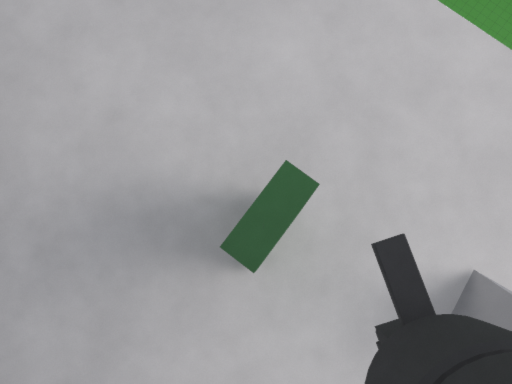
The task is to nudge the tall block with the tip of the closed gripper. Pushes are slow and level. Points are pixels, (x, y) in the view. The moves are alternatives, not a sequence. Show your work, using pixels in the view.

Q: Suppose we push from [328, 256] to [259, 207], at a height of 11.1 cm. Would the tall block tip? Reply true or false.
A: Center of mass: [268, 225]
The push is 11.1 cm up, and the edge of the base is 1.1 cm past the center of mass.
Tipping takes table friction over about 0.1, and most tables have more.
Answer: true

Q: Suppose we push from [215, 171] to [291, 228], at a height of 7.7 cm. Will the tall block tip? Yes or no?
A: Center of mass: [268, 225]
The push is 7.7 cm up, and the edge of the base is 1.2 cm past the center of mass.
Tipping takes table friction over about 0.2, and most tables have more.
Answer: Yes
